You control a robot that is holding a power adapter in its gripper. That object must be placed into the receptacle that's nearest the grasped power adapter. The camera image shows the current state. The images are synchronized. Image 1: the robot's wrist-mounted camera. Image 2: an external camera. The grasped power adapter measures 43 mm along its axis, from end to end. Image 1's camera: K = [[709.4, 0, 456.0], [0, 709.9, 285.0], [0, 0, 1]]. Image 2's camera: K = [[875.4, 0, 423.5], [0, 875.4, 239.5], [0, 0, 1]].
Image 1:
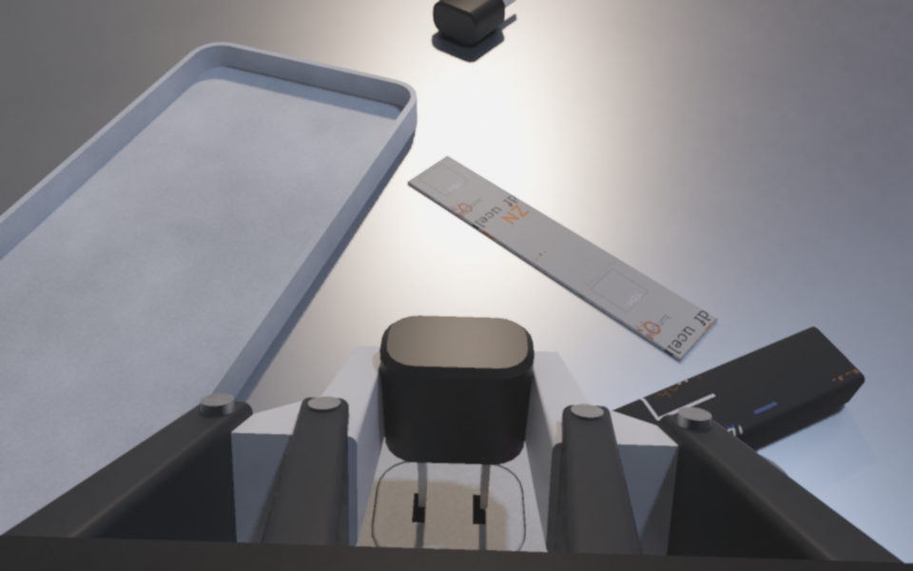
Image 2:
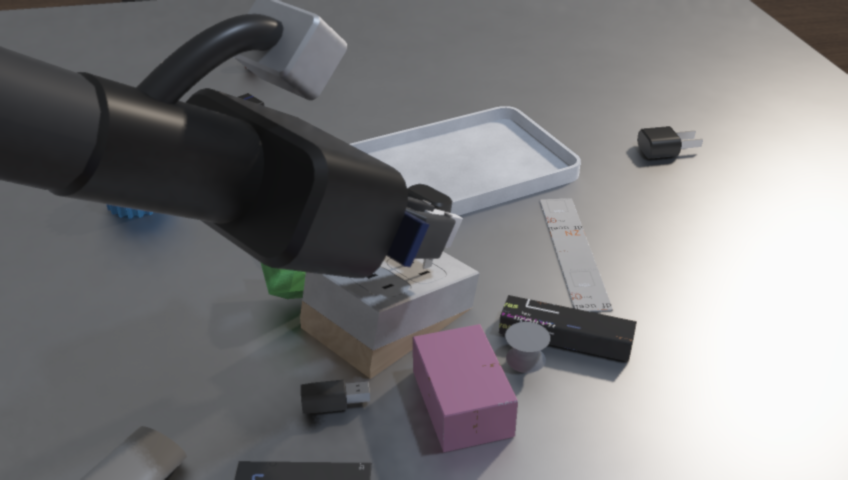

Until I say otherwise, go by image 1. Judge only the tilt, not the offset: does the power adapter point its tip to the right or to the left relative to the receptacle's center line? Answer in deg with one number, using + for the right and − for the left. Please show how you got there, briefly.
Tip at [453, 496]
30 mm back along its center line: [456, 394]
If it were straight, that would be at [456, 391]
The difference has a component of 0.3 px to the left
At about 5.41 px/mm, that's 0.3 / 5.41 = 0.1 mm
Its back end leans asin(0.1 / 30) = 0° that way
=> 0
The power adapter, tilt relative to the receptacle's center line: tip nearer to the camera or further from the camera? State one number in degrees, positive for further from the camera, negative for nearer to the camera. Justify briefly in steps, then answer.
If it were straight, the power adapter would be seen about 38° from end-on
It's seen about 37° from end-on
Its back end leans 38 - 37 = 1° nearer to the camera, so its tip points further from the camera
=> +1
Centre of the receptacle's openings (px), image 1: [449, 508]
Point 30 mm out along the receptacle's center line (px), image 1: [451, 406]
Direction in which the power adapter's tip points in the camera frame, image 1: [-0.02, 0.80, 0.60]
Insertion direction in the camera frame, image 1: [-0.02, 0.82, 0.58]
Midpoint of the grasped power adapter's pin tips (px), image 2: [418, 263]
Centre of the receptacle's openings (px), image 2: [416, 268]
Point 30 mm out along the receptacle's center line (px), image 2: [424, 220]
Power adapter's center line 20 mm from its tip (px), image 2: [423, 231]
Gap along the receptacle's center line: 3.6 mm
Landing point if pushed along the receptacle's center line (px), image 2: [417, 268]
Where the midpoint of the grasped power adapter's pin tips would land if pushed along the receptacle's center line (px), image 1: [452, 506]
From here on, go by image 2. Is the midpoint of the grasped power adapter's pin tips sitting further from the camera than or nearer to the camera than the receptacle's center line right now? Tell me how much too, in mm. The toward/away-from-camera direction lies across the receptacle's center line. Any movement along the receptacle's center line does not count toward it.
0.2 mm nearer
